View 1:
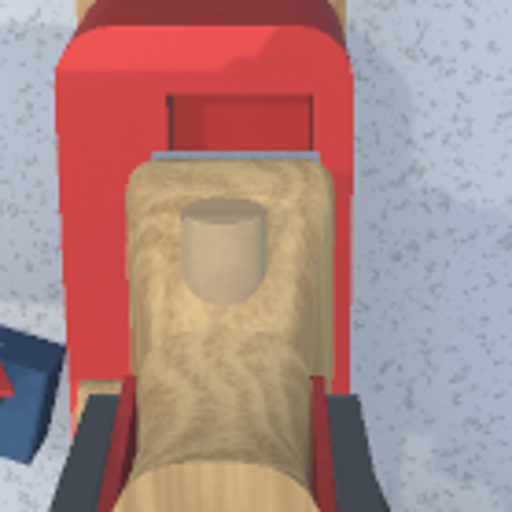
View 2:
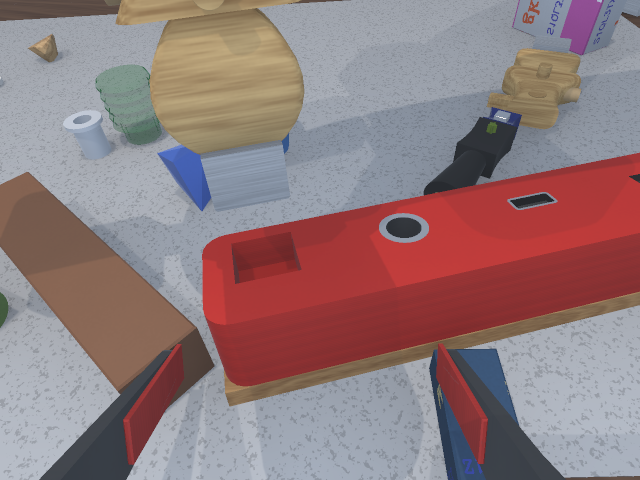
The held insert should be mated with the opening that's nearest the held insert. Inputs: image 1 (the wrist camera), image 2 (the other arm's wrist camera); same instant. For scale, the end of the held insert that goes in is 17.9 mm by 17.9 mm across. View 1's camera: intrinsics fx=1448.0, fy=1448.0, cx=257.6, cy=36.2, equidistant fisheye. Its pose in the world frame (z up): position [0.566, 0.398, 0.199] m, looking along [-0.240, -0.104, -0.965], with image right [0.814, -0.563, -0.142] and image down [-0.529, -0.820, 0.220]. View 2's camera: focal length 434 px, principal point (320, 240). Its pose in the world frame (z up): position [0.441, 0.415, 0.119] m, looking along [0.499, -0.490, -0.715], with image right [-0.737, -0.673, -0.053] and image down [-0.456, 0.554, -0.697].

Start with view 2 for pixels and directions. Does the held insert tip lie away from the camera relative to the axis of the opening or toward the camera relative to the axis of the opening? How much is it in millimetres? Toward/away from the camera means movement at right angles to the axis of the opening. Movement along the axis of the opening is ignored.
0.0 mm

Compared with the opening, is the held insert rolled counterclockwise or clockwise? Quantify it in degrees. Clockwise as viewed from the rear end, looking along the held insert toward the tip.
0 degrees
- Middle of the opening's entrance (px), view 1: (240, 163)
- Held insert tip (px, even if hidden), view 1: (236, 226)
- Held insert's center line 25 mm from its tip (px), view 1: (232, 317)
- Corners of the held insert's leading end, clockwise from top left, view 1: (158, 153), (314, 152), (313, 296), (162, 297)
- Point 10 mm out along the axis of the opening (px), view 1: (238, 189)
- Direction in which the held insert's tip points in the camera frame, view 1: [0.00, -0.22, 0.98]
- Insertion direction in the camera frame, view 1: [0.00, -0.22, 0.98]
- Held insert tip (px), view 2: (250, 187)
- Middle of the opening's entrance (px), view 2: (264, 256)
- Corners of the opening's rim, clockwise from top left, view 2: (231, 243), (290, 231), (301, 269), (235, 284)
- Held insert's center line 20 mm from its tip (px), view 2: (233, 111)
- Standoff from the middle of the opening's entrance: 22.8 mm
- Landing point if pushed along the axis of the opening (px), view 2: (264, 256)
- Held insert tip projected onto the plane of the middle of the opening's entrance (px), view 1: (240, 163)

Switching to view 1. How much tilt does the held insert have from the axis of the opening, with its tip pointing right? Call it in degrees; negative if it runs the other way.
0
